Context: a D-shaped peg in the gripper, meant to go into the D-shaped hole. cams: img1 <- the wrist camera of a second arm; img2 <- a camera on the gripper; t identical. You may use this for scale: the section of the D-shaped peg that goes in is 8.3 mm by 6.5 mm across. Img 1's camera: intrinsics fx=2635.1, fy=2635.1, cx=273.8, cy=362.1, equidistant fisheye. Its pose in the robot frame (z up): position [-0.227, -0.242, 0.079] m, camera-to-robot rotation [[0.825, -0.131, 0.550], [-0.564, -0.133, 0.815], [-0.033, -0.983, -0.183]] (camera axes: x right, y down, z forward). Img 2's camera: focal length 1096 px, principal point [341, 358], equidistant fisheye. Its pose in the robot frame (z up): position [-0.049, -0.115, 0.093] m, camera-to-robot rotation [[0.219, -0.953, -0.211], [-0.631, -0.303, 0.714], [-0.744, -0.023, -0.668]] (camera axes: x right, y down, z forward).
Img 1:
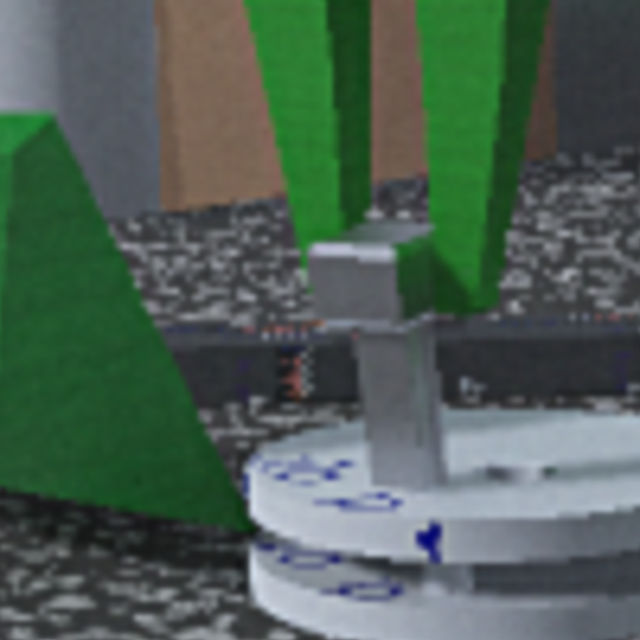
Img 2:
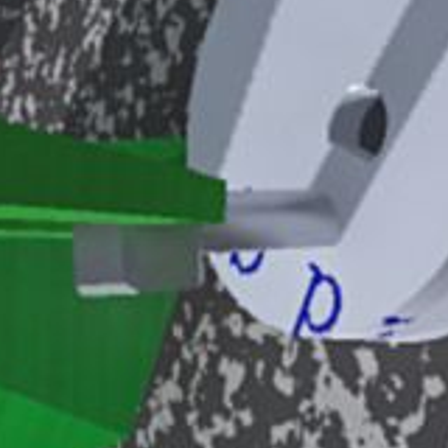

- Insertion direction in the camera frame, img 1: [0.03, 0.98, 0.18]
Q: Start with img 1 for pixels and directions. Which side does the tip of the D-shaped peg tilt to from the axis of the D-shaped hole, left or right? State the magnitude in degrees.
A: 5 degrees right
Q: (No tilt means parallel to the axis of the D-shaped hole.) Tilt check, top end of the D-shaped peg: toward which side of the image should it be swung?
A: Right
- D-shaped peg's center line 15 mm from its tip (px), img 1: [394, 347]
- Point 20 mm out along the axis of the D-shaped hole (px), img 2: [205, 96]
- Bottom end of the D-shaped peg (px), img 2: [313, 226]
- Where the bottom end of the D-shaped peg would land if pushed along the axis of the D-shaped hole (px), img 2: [317, 226]
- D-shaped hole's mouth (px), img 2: [356, 127]
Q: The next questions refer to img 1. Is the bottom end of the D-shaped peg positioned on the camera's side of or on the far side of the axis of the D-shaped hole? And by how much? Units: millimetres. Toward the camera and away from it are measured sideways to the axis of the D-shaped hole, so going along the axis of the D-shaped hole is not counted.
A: 5.0 mm to the camera's side
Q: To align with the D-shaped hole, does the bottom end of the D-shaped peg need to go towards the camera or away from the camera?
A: Away
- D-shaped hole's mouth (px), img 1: [511, 473]
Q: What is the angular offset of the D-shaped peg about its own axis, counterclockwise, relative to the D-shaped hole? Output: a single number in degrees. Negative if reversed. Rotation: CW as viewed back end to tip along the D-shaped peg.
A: 27
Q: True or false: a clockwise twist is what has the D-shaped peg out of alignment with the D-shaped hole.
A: False
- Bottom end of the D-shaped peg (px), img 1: [409, 481]
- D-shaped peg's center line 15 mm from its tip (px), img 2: [202, 230]
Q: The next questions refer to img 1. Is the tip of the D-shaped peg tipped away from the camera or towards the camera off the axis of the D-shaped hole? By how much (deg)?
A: 6 degrees away
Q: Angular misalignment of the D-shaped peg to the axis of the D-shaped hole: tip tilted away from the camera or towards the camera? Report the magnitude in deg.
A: 6 degrees away
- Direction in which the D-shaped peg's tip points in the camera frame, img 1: [0.12, 0.96, 0.27]
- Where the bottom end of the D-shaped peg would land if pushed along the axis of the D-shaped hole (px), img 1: [409, 485]
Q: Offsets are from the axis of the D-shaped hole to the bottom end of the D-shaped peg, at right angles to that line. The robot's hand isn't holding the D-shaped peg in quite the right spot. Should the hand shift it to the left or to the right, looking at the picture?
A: It should shift it to the right.
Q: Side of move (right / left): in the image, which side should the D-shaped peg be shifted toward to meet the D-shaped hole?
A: Right
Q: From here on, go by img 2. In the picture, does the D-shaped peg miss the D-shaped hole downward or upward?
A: It misses downward in the picture.
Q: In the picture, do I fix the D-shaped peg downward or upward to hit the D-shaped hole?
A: Fix it upward in the picture.
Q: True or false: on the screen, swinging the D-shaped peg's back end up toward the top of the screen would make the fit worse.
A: False
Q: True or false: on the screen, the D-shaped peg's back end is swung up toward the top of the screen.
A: False
